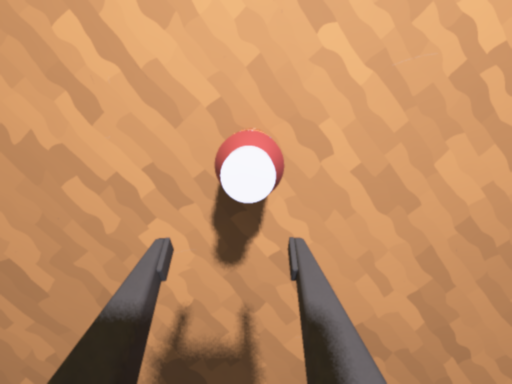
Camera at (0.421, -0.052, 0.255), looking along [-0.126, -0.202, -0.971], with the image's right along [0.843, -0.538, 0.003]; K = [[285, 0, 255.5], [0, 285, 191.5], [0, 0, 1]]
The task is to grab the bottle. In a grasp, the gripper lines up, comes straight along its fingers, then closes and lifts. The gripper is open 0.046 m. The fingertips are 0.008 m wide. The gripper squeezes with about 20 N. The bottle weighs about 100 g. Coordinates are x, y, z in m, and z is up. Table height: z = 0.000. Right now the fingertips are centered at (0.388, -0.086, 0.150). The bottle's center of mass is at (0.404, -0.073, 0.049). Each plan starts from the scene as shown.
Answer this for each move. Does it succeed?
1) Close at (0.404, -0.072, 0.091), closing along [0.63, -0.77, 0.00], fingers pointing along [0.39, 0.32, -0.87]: Yes.
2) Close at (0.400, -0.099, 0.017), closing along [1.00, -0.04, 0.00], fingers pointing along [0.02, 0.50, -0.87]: No.
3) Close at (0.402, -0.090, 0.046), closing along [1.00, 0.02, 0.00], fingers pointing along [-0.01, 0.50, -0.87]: No.
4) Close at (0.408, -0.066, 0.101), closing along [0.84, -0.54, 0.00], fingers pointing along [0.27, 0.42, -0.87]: Yes.
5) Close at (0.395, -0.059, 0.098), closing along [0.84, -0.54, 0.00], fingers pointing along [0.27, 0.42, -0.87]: No.
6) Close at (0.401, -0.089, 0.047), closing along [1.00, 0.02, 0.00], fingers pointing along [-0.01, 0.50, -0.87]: No.
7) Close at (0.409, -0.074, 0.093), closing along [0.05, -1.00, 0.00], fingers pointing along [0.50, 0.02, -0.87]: Yes.
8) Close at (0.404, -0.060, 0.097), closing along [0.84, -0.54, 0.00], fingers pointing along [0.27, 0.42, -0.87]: Yes.
